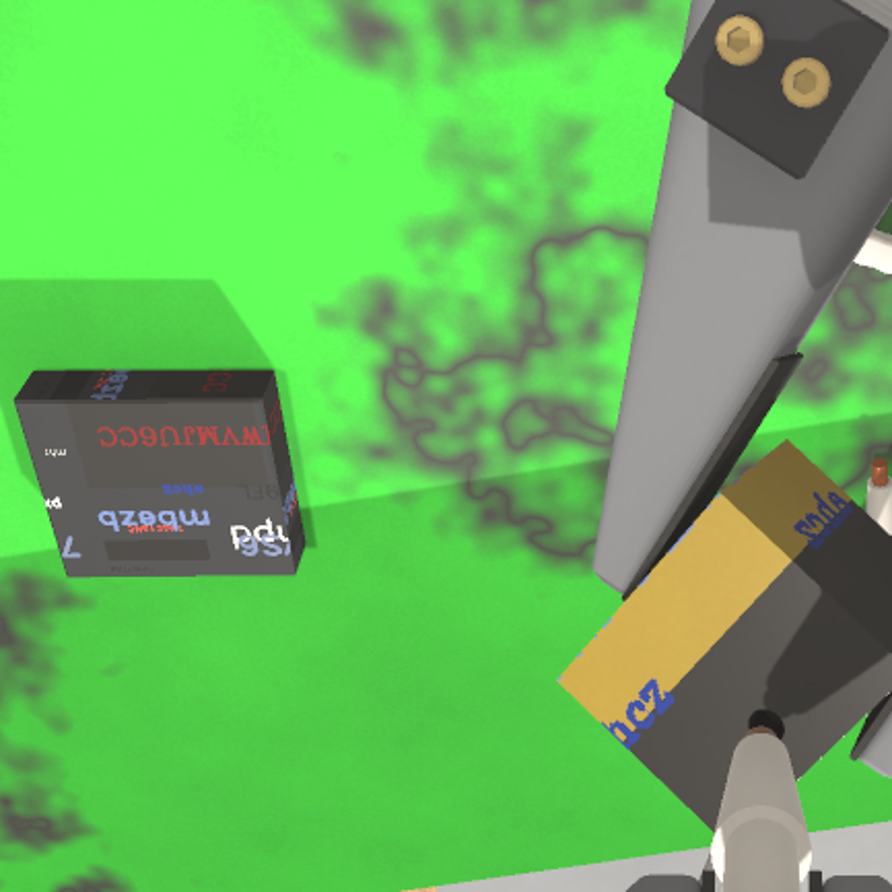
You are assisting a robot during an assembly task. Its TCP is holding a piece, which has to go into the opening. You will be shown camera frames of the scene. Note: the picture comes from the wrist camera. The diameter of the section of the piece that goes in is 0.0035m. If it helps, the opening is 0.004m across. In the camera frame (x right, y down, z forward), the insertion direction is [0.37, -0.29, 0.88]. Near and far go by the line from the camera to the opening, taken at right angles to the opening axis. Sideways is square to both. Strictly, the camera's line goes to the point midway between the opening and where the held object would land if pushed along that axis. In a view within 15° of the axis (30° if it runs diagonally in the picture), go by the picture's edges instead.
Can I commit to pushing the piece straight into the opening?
Not yet. Swing the piece's tail end 12 degrees to the left and 18 degrees away from the viewer, pivoting on its tip. Shift the piece 0.5 mm to the left and 2.1 mm away from the viewer. Then slide it straight in.
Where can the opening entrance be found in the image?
[766, 726]
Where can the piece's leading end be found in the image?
[760, 742]
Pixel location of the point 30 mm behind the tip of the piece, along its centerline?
[761, 870]
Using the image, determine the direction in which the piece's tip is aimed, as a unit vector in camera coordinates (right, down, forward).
[0.03, -0.17, 0.98]
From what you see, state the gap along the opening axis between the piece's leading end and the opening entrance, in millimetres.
6.0 mm
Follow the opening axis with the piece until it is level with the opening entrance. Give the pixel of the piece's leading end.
[780, 716]
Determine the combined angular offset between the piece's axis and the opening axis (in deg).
21 degrees
